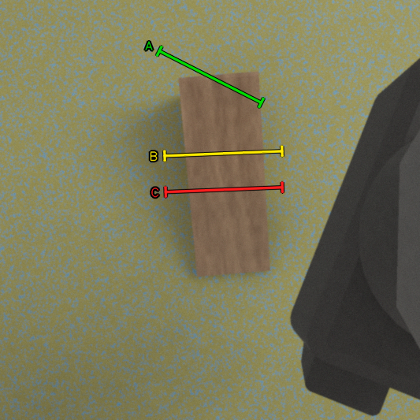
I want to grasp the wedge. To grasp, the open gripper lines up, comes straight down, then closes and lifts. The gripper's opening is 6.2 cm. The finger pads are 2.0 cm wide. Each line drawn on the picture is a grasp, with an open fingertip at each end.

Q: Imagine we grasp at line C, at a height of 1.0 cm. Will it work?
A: Yes
